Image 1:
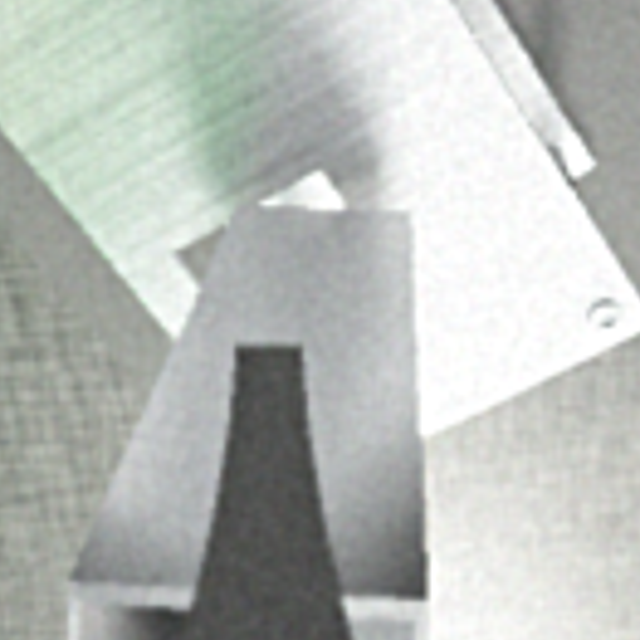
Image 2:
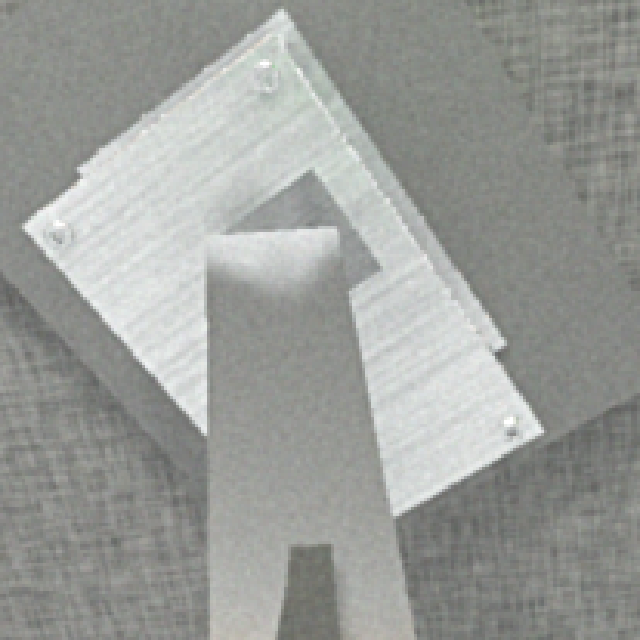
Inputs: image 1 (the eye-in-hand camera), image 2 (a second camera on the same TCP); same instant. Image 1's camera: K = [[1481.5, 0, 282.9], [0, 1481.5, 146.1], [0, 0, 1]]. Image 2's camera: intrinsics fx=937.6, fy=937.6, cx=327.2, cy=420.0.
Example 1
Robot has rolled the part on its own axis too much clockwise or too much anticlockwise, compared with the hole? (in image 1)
clockwise
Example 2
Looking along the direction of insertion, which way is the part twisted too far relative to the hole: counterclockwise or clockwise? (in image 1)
clockwise
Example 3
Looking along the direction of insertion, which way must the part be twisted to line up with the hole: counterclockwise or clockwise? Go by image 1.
counterclockwise
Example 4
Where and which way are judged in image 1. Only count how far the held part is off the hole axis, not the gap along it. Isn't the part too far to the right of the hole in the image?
Yes
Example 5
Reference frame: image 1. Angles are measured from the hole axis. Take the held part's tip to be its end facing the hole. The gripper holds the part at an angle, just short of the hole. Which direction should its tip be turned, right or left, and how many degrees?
Left, 4.0 degrees
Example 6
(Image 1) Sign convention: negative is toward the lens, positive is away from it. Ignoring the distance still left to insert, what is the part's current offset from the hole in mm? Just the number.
-2
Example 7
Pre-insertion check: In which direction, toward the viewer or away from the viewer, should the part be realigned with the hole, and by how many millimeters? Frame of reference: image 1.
Away from the viewer, 2 mm
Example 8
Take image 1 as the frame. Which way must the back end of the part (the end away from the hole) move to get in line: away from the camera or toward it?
Away from the camera
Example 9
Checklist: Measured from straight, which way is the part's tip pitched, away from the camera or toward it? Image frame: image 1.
The tip is pitched 16.8° away from the camera.
